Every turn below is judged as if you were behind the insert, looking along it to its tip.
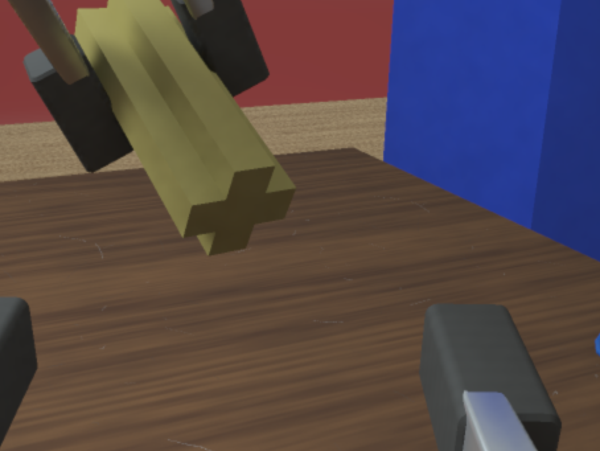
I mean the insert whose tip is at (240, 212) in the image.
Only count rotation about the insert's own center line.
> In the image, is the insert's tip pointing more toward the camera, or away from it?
toward
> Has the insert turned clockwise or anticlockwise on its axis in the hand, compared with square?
anticlockwise
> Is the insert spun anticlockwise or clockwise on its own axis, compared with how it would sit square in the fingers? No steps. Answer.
anticlockwise
